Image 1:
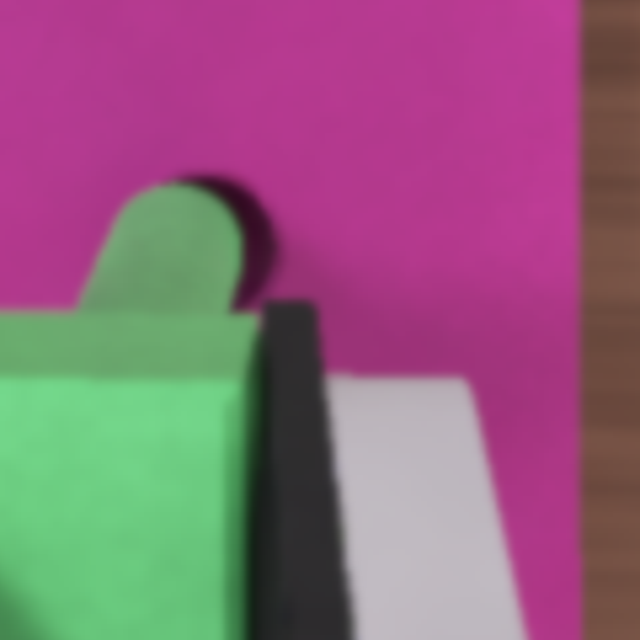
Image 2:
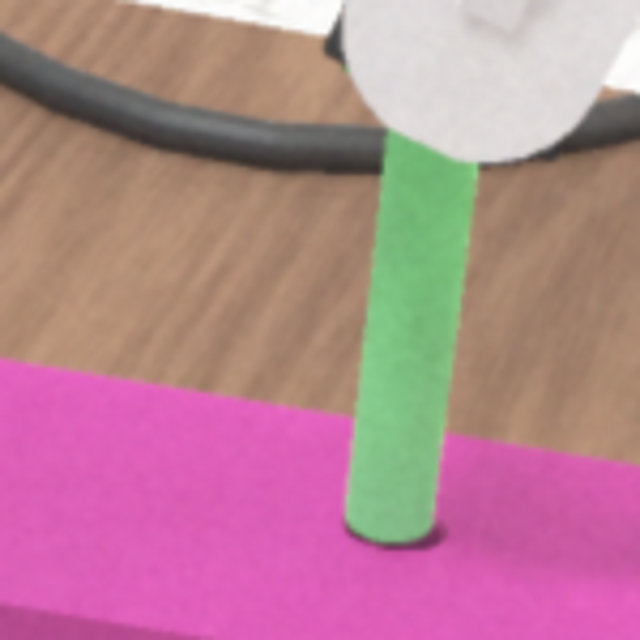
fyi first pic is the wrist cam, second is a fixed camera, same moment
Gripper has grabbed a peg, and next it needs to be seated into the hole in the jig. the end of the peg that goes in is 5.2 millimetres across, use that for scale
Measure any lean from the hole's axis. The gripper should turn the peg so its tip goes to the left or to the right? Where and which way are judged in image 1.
So the tip goes to the left.
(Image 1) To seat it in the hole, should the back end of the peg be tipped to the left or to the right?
right
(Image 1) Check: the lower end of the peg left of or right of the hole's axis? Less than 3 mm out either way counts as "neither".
neither
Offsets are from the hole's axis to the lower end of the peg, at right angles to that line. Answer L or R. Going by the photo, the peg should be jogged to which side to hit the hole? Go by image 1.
R
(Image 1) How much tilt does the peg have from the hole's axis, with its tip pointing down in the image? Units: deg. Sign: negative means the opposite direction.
-1
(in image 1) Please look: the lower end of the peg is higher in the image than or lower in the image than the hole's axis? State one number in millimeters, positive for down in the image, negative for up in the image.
-0.3
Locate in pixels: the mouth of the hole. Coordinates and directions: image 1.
[206, 250]
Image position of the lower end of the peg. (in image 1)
[175, 249]
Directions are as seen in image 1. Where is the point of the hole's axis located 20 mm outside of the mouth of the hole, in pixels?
[291, 367]
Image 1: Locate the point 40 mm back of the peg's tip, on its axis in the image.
[66, 554]
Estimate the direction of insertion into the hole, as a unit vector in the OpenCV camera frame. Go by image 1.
[-0.13, 0.02, 0.99]
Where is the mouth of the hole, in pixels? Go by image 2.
[394, 527]
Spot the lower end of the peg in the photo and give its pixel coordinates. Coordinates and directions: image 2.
[388, 518]
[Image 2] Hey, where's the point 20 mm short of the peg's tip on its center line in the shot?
[423, 232]
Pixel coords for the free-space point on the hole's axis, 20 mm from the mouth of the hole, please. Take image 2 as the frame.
[436, 211]
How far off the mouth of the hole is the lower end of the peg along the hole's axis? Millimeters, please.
1.1 mm
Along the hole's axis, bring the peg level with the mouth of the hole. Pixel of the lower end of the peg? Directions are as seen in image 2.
[386, 536]
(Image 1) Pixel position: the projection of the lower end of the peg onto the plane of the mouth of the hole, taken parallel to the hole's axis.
[171, 244]
